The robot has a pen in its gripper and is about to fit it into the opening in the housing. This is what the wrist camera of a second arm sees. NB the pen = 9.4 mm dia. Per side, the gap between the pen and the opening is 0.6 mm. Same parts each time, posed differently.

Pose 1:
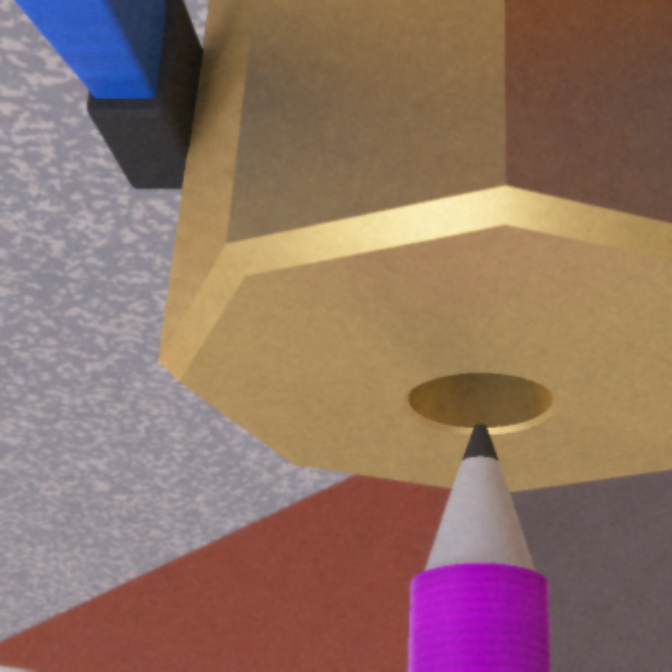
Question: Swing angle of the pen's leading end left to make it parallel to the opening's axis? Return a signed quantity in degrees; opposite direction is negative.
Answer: 0
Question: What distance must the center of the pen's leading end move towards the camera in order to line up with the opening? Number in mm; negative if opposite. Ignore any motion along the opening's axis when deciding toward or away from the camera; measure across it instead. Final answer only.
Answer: 0.0
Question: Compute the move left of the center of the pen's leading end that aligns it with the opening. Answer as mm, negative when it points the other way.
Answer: 0.0
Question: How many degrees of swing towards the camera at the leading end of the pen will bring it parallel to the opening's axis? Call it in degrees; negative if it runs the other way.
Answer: 0
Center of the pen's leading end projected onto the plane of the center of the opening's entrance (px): (480, 405)
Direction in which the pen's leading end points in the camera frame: [0.00, -0.81, 0.58]
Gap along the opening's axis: 1.6 mm

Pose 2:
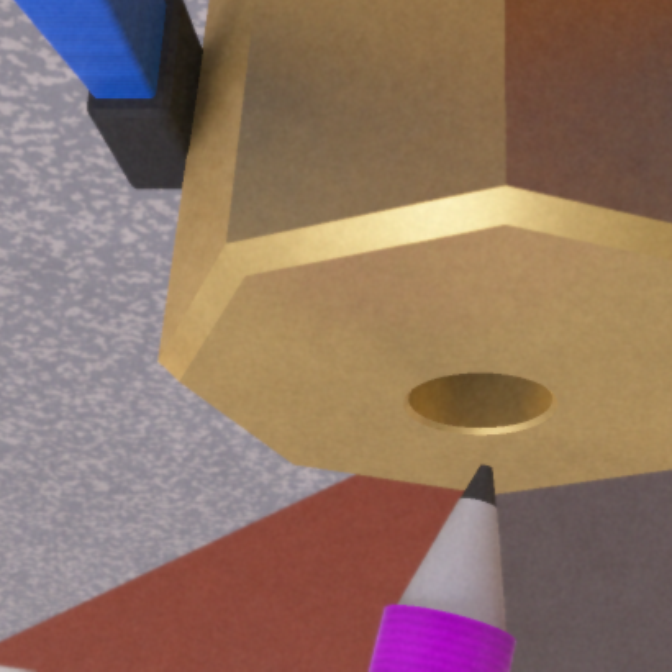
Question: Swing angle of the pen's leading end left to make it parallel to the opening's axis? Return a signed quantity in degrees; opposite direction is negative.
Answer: 13
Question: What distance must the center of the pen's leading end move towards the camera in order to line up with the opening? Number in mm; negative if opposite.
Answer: 2.4
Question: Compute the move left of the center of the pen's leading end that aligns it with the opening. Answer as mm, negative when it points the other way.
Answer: 0.4
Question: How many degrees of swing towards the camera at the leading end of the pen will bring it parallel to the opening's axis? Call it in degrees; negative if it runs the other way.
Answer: -5
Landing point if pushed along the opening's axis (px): (486, 417)
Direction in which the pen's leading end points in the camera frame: [0.22, -0.84, 0.50]
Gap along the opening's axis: 3.8 mm

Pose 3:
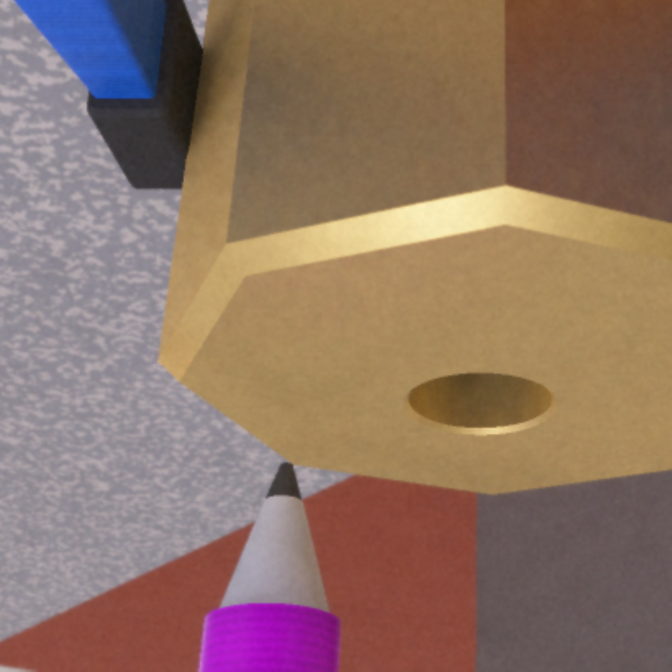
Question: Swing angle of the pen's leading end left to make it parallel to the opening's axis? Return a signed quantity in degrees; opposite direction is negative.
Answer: 0
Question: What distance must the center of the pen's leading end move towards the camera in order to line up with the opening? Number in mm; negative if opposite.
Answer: 4.4
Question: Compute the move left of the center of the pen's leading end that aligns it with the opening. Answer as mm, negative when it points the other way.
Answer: -14.0
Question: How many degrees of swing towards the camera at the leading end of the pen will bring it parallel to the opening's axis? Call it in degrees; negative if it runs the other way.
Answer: 0
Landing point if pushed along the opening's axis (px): (290, 423)
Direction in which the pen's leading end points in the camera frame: [0.00, -0.81, 0.58]
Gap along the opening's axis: 3.2 mm
